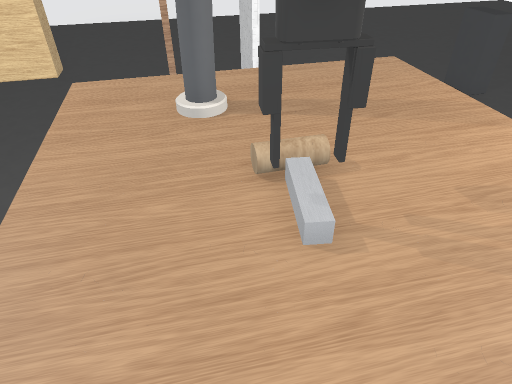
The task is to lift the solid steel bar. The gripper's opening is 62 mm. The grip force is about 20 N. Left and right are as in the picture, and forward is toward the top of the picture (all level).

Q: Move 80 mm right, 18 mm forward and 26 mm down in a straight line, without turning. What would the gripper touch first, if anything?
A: Nothing
